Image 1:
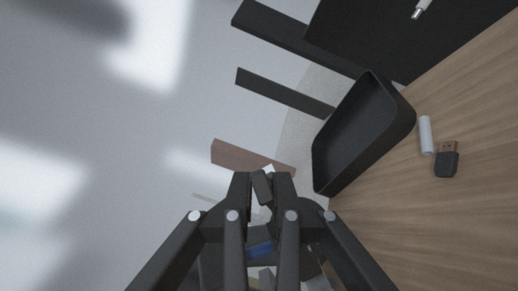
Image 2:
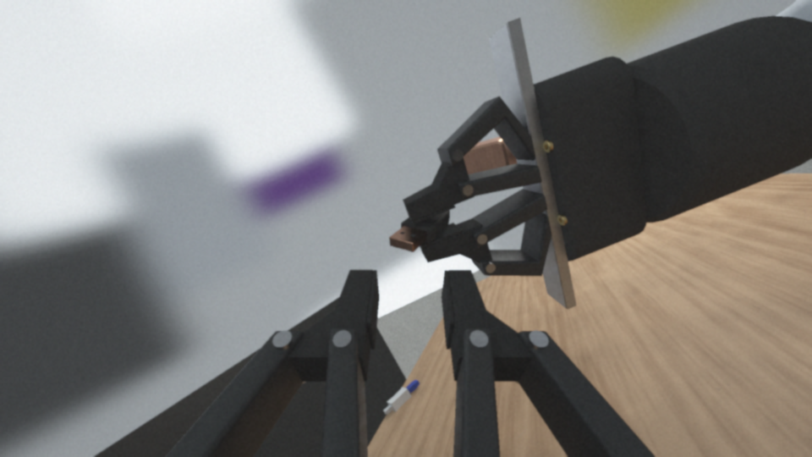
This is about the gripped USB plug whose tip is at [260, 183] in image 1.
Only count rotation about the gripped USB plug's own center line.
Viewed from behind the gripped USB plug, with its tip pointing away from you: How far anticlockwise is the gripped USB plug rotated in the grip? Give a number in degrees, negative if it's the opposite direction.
+19

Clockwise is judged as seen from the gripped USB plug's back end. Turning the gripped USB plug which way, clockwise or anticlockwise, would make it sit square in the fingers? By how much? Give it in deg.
19° clockwise
